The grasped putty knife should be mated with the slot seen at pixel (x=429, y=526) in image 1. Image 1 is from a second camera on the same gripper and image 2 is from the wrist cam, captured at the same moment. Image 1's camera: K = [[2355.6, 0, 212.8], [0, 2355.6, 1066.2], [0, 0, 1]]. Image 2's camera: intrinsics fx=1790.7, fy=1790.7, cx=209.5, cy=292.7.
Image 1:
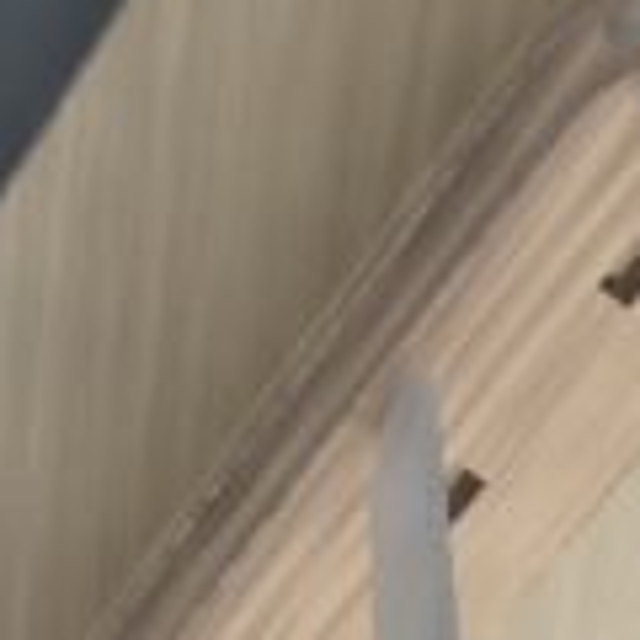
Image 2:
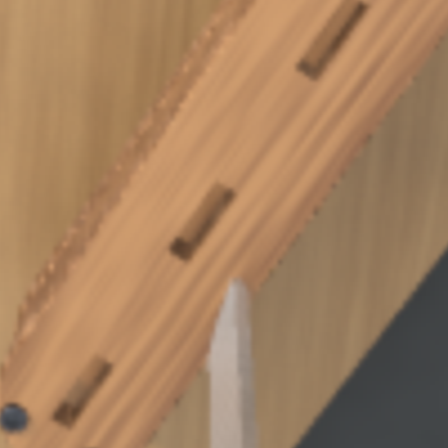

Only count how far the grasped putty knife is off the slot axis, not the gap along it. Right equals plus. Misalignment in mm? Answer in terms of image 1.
-0.9 mm
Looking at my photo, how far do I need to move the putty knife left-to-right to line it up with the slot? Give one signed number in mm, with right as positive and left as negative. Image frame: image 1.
+0.9 mm
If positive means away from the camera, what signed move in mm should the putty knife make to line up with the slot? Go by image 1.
+12.6 mm
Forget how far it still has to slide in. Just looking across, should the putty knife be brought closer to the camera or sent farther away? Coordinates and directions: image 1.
farther away
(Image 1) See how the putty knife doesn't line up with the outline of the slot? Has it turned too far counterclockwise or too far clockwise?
counterclockwise
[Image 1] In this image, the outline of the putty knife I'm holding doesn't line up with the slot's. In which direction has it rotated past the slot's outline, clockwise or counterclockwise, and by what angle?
Counterclockwise, 15°.
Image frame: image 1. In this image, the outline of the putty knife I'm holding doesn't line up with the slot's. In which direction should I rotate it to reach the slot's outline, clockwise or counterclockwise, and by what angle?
Clockwise, 15°.
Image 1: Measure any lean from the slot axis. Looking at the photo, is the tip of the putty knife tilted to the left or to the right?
To the right.
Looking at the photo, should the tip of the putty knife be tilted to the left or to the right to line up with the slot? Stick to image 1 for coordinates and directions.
To the left.
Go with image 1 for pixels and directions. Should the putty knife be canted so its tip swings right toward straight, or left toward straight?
Left
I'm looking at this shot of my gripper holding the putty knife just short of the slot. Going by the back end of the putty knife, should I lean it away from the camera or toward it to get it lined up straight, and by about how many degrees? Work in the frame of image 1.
Toward the camera, 2°
